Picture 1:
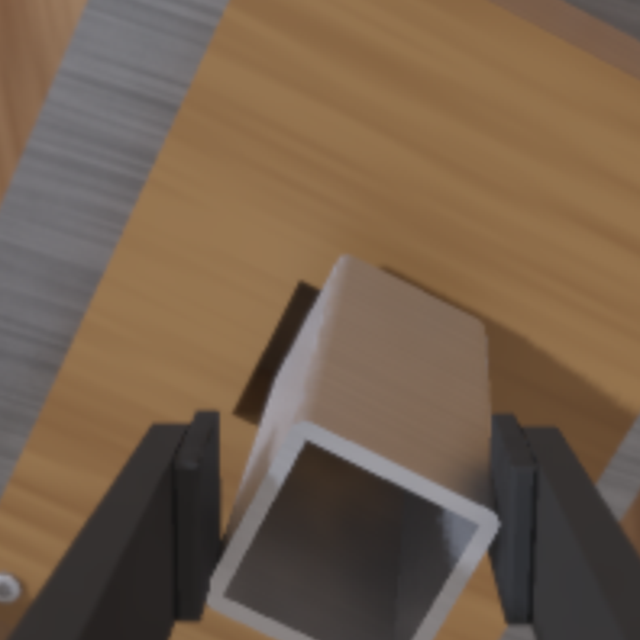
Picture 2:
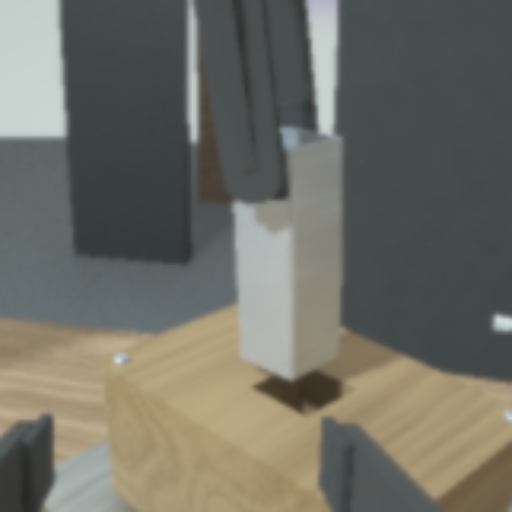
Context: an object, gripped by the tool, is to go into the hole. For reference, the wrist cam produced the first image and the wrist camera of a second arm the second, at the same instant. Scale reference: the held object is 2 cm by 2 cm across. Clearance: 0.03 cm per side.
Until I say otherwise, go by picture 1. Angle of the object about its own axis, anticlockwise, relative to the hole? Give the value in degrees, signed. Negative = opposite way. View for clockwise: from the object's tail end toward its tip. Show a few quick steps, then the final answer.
Across its tip, its midline runs from (305, 321) to (450, 393)
Matched to the hole, that would run from (305, 321) to (451, 393)
So it's rolled about 0°
So: 0
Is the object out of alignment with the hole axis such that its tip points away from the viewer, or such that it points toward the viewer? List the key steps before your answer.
Tip at (378, 357)
50 mm back along its center line: (355, 516)
If it were straight, that would be at (359, 541)
The difference has a component of 23.6 px toward the viewer
At about 9.54 px/mm, that's 23.6 / 9.54 = 2.5 mm
Its tail end leans asin(2.5 / 50) = 3° that way, so its tip points away from the viewer
So: away
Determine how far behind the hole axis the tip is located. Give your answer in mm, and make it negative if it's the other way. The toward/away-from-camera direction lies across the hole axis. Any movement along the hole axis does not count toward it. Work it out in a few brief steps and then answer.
Picture 1: tip at (378, 357), hole at (337, 383)
Picture 2: tip at (289, 355), hole at (303, 388)
Let g be the gap along the axis, d the offset away from picture 1's camera, and s the offset to the right in picture 1
s ≈ 4.7 mm
In picture 1 it looks -3.9 mm out along the axis: 0.37 g + 0.93 d - 0.03 s = -3.9
In picture 2 it looks 8.7 mm out along the axis: 0.86 g - 0.18 d + 0.47 s = 8.7
Solving: g = 6.2 mm, d = -6.5 mm
So: -6.5
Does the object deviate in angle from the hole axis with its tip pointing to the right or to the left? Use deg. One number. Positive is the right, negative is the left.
1
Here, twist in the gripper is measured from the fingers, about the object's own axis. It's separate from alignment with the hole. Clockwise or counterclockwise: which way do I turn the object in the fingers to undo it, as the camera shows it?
counterclockwise
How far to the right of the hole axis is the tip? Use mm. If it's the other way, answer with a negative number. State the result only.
4.7
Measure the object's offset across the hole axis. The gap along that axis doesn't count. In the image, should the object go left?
Yes
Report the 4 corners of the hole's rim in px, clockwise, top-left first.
(300, 279), (446, 351), (373, 481), (231, 414)
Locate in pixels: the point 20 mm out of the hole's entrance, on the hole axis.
(327, 444)
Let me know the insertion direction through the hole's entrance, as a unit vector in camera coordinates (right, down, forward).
[0.04, -0.39, 0.92]
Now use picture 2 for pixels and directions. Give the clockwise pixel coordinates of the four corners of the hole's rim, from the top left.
(249, 386), (301, 362), (357, 389), (306, 417)
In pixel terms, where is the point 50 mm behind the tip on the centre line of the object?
(287, 176)
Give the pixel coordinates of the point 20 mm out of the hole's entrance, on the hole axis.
(308, 321)
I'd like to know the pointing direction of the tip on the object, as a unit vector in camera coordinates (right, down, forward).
[0.06, 0.84, 0.53]
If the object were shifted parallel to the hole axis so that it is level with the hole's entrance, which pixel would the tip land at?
(288, 374)
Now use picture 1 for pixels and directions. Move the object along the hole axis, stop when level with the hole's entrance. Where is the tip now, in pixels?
(380, 340)
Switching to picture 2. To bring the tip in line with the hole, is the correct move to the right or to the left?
right
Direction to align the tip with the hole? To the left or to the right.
right
